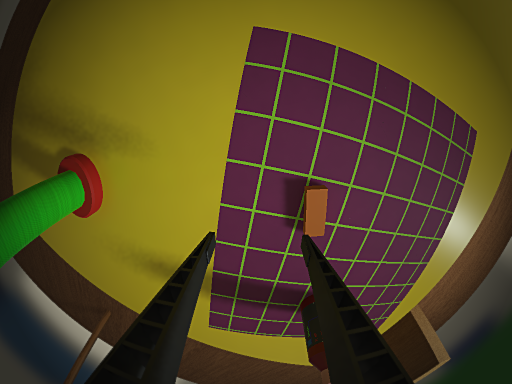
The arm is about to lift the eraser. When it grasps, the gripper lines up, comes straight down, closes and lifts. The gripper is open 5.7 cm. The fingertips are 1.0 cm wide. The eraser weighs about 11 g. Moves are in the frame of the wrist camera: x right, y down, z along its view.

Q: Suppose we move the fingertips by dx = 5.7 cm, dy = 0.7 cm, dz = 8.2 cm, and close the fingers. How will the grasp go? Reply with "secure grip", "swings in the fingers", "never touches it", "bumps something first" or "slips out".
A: secure grip
